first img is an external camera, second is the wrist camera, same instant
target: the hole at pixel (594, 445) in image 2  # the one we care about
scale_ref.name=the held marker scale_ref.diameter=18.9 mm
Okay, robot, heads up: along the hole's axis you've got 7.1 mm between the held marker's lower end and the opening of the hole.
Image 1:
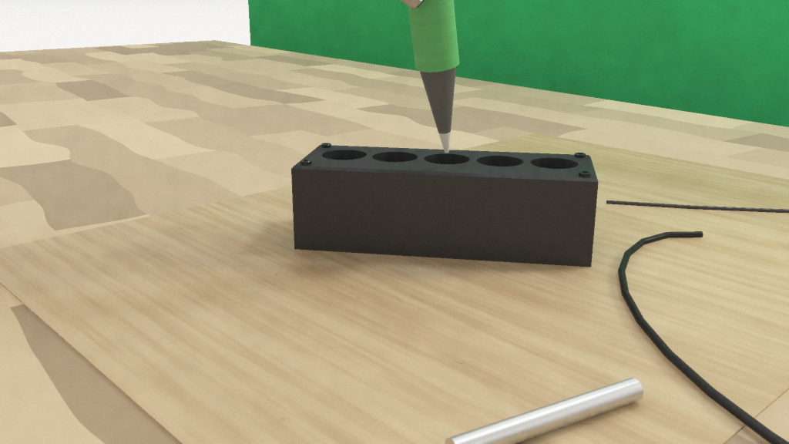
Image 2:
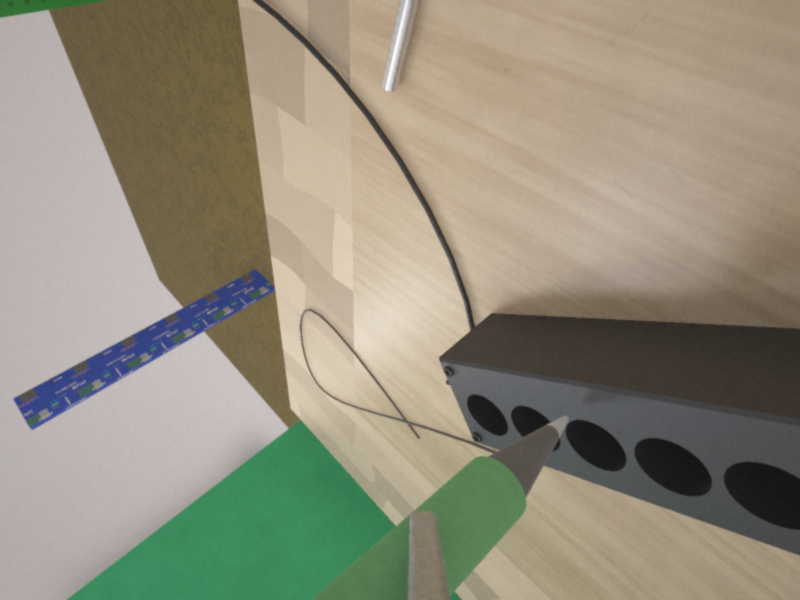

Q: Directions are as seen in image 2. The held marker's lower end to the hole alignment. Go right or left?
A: right
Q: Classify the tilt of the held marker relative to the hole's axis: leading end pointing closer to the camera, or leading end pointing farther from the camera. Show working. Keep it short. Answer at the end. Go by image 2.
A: If it were straight, the held marker would be seen about 54° from end-on
It's seen about 42° from end-on
Its rear end leans 54 - 42 = 12° closer to the camera, so its leading end points farther from the camera
=> farther
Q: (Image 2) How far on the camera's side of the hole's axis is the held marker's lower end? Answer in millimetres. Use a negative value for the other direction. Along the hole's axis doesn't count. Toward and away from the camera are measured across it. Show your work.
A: Image 2: leading end at (566, 418), hole at (594, 445)
Image 1: leading end at (446, 152), hole at (446, 158)
Let g be the gap along the axis, d the offset away from image 2's camera, and s the offset to the right in image 2
s ≈ -12.0 mm
In image 2 it looks -1.6 mm out along the axis: 0.81 g + 0.58 d + 0.02 s = -1.6
In image 1 it looks -0.1 mm across the axis (right is positive): 0.7 d - 0.71 s = -0.1
Solving: g = 7.1 mm, d = -12.3 mm
=> +12.3
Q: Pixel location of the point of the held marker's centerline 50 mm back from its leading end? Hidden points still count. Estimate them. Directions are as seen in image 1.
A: (435, 43)
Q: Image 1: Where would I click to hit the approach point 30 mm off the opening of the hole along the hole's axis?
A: (448, 95)
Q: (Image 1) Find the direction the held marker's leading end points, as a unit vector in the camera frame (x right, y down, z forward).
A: [0.13, 0.87, 0.47]
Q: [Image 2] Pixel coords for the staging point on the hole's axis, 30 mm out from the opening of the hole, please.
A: (548, 507)
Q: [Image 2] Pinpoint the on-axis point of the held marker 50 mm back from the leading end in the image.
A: (476, 507)
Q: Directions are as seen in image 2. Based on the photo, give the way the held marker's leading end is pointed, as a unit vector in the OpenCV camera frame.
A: [0.70, -0.31, 0.64]
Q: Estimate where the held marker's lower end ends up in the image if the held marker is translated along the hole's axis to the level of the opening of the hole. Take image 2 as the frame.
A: (577, 405)
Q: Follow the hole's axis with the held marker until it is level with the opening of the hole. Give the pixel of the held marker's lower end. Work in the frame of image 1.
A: (446, 167)
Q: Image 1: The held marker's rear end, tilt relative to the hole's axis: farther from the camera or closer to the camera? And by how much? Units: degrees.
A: closer, 11°
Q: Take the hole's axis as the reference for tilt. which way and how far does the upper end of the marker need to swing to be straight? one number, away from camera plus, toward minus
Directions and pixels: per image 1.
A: +11°
